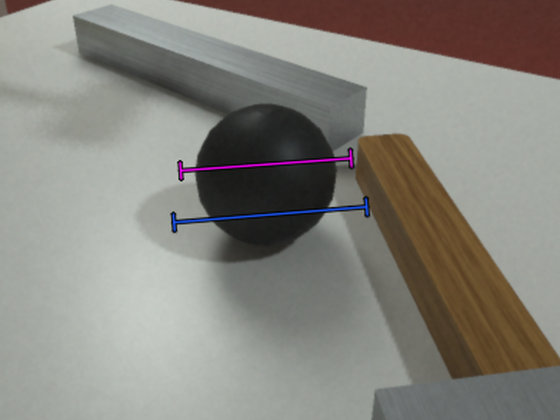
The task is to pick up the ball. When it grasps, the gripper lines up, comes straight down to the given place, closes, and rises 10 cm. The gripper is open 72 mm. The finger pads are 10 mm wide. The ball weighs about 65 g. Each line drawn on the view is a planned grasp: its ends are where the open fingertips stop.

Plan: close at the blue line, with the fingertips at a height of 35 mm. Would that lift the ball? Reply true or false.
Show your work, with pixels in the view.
Open fingertips: (174, 222) and (366, 206)
Way in: clear.
Between the pads: nothing. They close 3 mm to the side of it.
Answer: false
